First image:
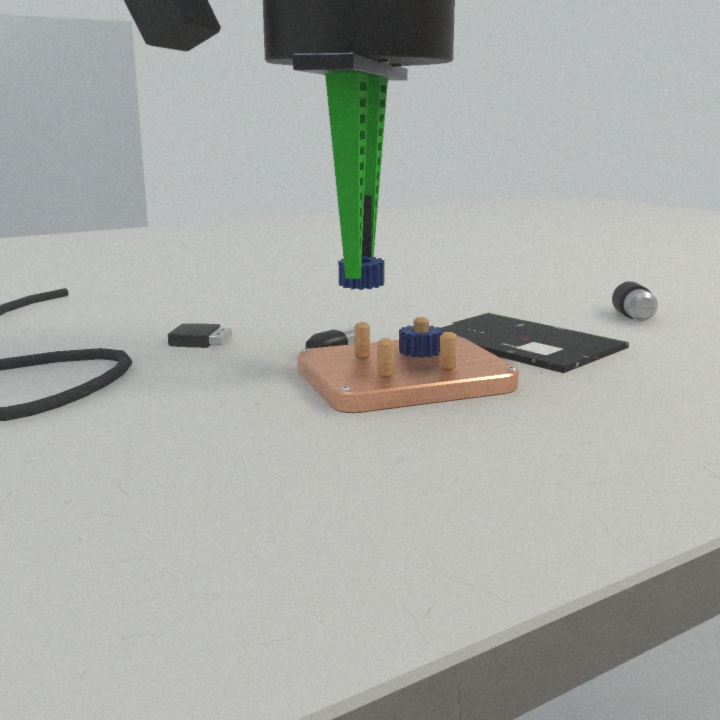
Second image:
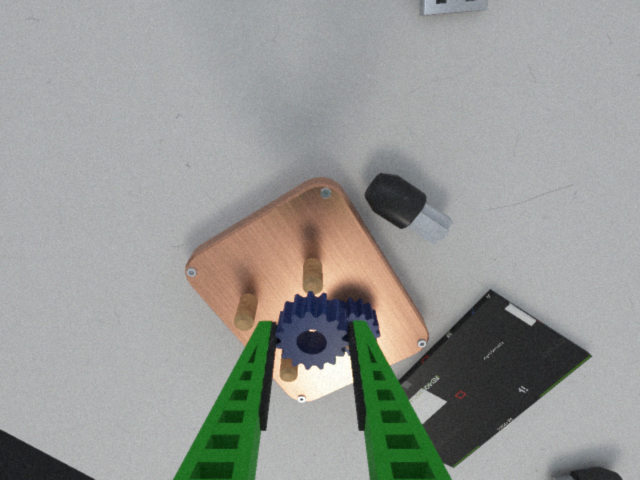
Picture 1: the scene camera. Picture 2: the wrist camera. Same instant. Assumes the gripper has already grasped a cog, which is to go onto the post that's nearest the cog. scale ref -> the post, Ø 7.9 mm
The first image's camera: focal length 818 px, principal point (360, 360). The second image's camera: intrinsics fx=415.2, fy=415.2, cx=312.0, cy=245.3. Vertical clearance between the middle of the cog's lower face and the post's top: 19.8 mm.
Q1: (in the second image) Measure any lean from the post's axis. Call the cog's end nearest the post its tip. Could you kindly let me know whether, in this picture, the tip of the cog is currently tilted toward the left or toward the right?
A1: The tip is tilted toward the right.
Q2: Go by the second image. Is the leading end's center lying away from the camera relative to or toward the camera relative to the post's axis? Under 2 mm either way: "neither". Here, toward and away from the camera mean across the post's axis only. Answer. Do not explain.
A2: neither
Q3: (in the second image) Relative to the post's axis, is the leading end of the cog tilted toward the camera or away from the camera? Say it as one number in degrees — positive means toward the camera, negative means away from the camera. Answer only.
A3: 0.0
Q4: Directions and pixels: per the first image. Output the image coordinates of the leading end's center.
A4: (361, 283)
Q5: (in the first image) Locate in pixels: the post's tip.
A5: (362, 323)
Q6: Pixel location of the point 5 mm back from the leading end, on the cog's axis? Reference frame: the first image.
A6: (361, 273)
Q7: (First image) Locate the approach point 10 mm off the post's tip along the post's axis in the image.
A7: (362, 303)
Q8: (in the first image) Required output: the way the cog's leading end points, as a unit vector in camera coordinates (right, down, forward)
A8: [0.01, 0.94, 0.34]
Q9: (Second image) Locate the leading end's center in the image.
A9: (313, 319)
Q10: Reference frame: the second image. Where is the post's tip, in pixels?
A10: (312, 288)
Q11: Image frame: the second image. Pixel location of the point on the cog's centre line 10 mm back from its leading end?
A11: (311, 339)
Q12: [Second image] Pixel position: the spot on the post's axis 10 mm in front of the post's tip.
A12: (312, 303)
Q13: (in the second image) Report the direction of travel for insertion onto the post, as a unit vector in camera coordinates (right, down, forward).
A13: [0.00, -0.44, 0.90]
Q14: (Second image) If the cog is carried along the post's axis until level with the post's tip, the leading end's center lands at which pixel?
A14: (313, 287)
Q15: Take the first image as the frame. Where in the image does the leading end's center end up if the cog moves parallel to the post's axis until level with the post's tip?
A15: (361, 323)
